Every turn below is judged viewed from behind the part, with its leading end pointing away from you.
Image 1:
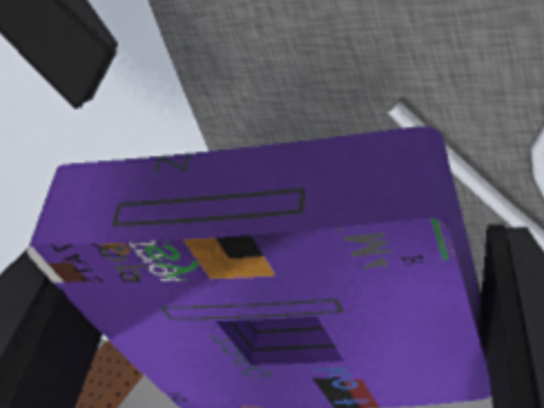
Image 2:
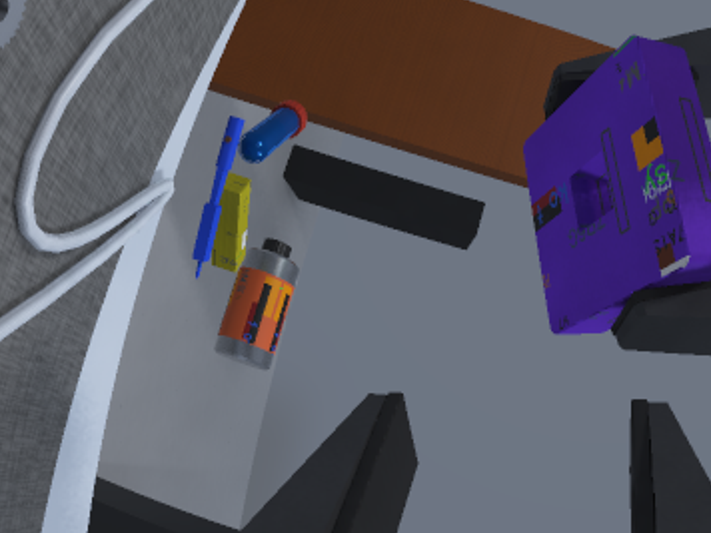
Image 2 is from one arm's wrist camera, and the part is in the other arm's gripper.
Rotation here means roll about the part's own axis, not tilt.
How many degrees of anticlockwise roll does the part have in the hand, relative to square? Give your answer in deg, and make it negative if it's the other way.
11.4
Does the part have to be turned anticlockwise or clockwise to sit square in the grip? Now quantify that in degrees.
11.4 degrees clockwise
